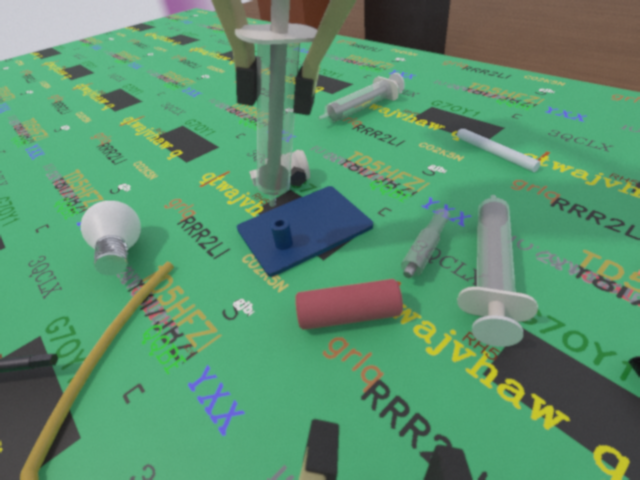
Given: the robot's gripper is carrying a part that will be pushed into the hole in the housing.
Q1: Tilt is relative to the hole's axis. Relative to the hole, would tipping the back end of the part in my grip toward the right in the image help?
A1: No
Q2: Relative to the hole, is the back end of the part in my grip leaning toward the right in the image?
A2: Yes
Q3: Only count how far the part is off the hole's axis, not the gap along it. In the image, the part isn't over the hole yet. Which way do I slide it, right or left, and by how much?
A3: Right, 1.6 mm
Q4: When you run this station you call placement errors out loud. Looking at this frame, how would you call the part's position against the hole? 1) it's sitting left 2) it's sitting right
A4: 1
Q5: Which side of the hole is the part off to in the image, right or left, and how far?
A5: Left, 1.6 mm
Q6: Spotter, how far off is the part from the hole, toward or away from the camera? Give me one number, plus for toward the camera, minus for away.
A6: +3.7 mm
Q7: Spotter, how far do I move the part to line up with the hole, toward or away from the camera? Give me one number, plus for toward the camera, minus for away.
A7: -3.7 mm
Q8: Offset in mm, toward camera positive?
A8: 3.7 mm
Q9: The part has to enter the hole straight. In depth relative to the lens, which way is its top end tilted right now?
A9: Toward the lens
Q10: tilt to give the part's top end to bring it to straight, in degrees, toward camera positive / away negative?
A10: -3°
